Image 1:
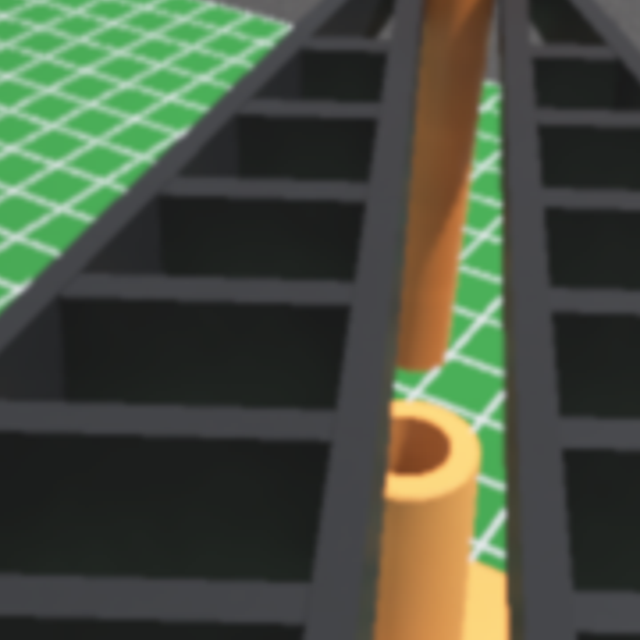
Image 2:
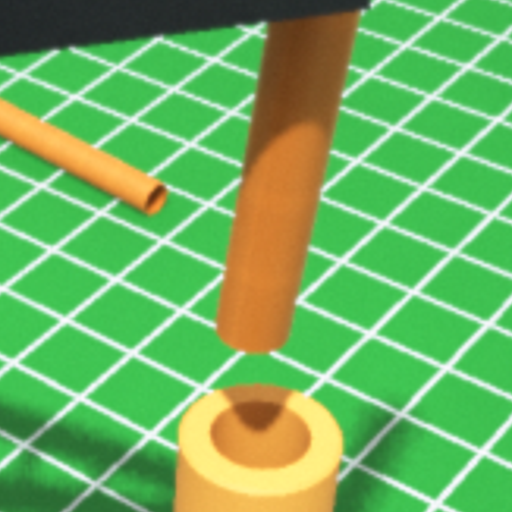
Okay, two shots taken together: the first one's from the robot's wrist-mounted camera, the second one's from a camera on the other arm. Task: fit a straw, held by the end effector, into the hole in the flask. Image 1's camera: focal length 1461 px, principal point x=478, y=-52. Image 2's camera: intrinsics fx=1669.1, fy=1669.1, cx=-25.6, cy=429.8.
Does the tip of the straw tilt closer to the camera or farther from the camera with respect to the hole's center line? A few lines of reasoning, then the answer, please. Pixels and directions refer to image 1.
Tip at x=413, y=353
30 mm back along its center line: x=448, y=86
If it were straight, that would be at x=430, y=95
The difference has a component of 10.7 px farther from the camera
At about 4.58 px/mm, that's 10.7 / 4.58 = 2.3 mm
Its top leans asin(2.3 / 30) = 4° that way, so its tip points closer to the camera
Answer: Closer
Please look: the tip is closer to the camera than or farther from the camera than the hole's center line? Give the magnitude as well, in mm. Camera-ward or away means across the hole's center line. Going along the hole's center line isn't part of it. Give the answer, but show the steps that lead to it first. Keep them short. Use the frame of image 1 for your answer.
Image 1: tip at x=413, y=353, hole at x=407, y=445
Image 2: tip at x=252, y=327, hole at x=260, y=434
Let g be the gap along the axis, d the offset away from image 1's camera, and s the offset to the right in image 1
s ≈ 0.0 mm
In image 1 it looks 9.1 mm out along the axis: 0.77 g + 0.64 d = 9.1
In image 2 it looks -1.7 mm across the axis (right is positive): 1.0 d - 0.04 s = -1.7
Solving: g = 13.2 mm, d = -1.7 mm
Answer: 1.7 mm closer
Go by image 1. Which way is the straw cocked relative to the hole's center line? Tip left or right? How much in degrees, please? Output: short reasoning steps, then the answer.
Tip at x=413, y=353
30 mm back along its center line: x=448, y=86
If it were straight, that would be at x=430, y=95
The difference has a component of 18.0 px right
At about 10.24 px/mm, that's 18.0 / 10.24 = 1.8 mm
Its top leans asin(1.8 / 30) = 3° that way, so its tip points left
Answer: 3° left
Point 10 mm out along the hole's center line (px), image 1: x=412, y=369
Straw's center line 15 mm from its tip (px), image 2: x=277, y=200
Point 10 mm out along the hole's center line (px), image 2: x=268, y=356
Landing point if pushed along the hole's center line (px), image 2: x=242, y=432
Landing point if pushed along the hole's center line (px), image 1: x=406, y=456
